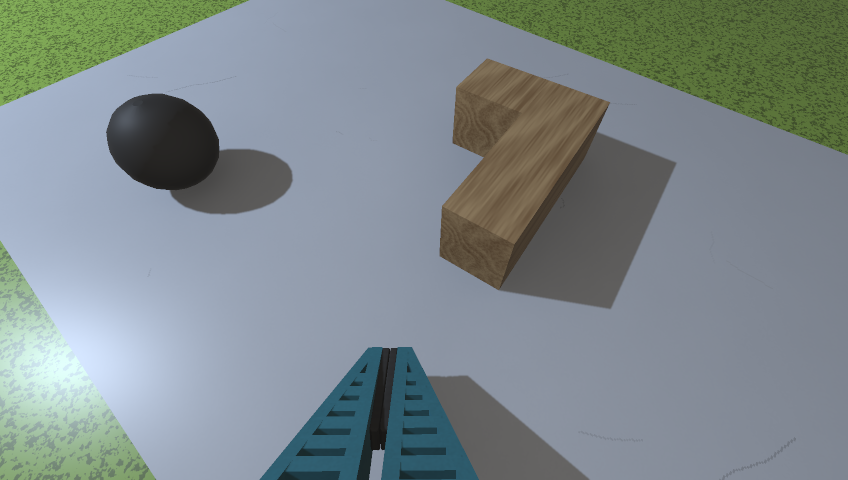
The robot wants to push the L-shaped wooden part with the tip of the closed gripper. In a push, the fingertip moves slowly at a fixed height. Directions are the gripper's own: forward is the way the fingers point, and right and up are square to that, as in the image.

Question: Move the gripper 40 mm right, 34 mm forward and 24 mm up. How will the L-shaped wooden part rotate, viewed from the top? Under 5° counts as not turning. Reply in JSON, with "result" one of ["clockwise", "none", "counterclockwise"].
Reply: {"result": "counterclockwise"}
